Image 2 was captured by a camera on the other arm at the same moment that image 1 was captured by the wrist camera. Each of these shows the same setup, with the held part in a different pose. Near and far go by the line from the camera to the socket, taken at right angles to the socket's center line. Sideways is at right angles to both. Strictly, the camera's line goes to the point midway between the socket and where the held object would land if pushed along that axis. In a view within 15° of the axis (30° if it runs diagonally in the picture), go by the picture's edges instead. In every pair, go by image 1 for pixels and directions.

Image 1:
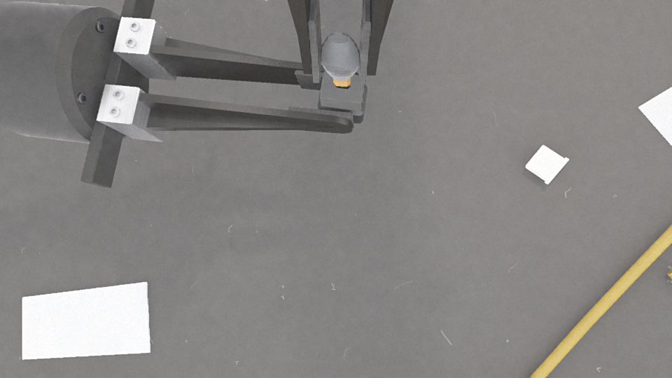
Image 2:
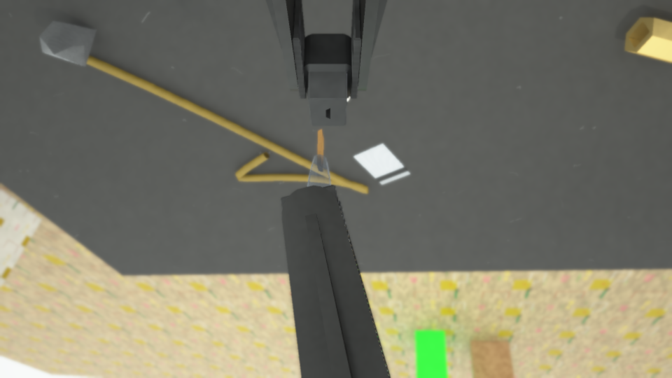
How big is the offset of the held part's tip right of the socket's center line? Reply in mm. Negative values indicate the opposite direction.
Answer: 0
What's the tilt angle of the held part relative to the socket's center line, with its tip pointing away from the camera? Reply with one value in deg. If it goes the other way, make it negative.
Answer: +1
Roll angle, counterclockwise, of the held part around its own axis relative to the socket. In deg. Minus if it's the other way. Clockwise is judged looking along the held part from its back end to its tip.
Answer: +4

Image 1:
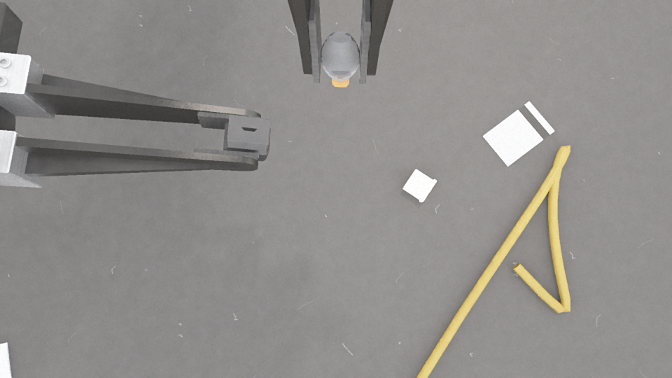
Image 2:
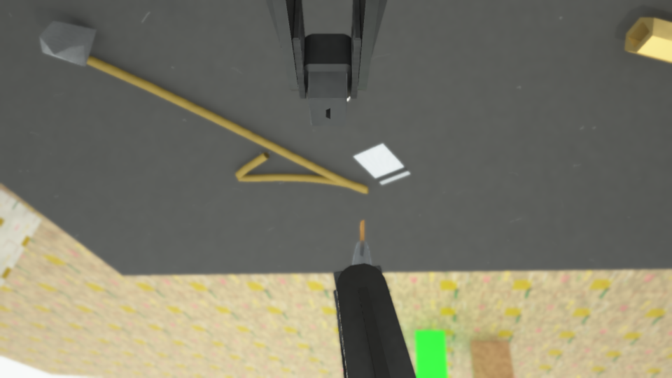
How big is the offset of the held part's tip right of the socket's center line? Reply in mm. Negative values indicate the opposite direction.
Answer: +27
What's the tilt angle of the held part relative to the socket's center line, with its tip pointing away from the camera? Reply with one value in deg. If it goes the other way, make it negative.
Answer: +8
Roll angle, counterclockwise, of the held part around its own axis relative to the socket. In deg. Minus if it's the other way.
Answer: 0

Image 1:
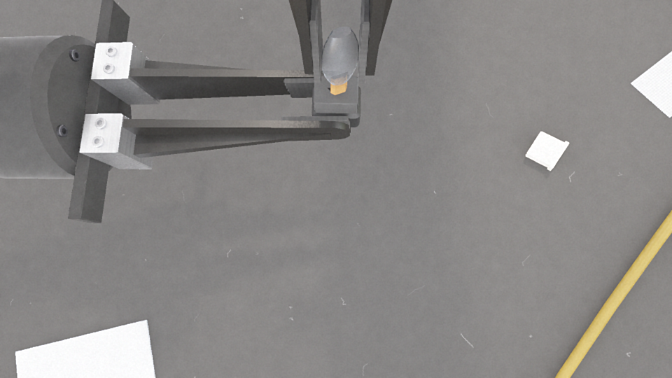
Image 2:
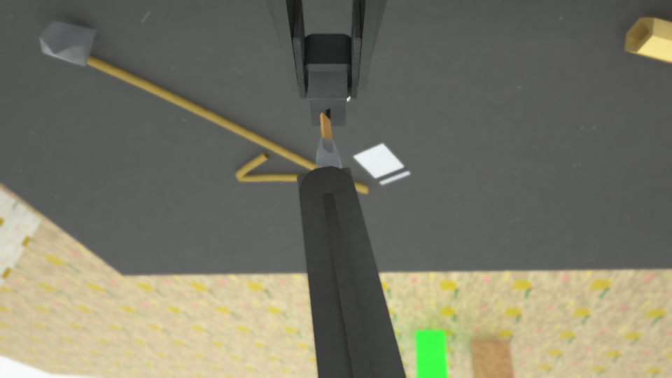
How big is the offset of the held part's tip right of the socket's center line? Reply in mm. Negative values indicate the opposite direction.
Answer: +1
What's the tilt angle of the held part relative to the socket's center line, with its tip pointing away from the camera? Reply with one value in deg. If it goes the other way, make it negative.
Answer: -5
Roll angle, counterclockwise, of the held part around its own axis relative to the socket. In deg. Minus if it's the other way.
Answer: +22

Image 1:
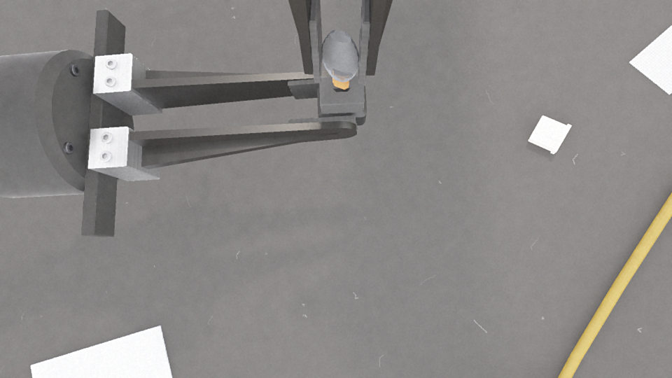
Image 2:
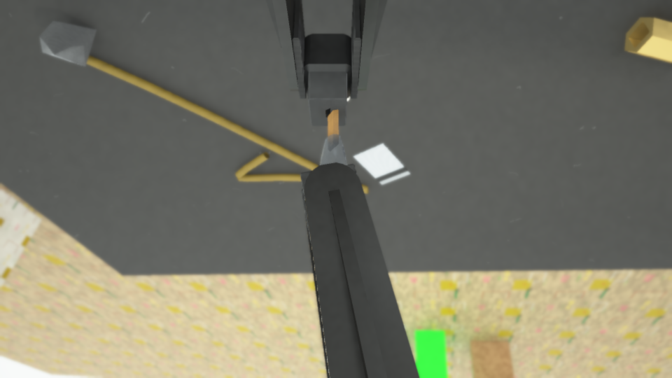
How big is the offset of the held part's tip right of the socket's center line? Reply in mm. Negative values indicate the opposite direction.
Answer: -1
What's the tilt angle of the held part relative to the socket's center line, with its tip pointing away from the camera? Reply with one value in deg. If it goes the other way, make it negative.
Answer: -1
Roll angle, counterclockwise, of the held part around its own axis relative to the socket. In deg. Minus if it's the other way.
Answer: -23

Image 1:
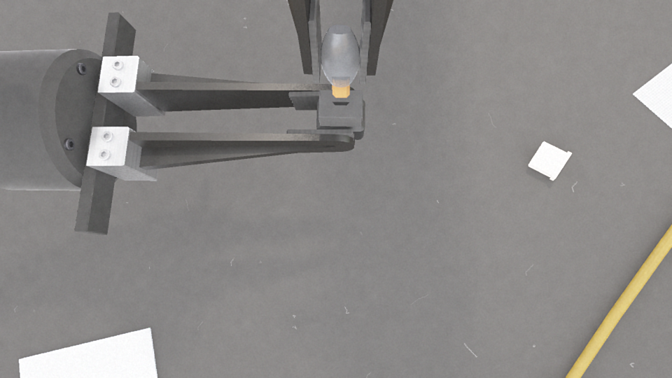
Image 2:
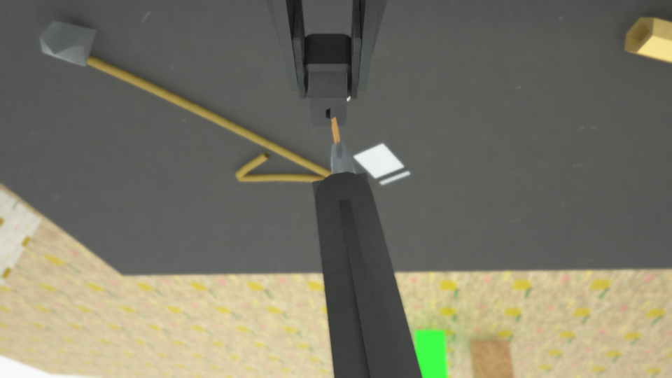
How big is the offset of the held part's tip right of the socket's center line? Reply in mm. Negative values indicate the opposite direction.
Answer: 0
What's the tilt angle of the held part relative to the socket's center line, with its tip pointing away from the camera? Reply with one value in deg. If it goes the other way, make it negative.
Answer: -10
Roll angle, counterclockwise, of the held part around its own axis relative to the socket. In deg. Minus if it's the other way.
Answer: 0
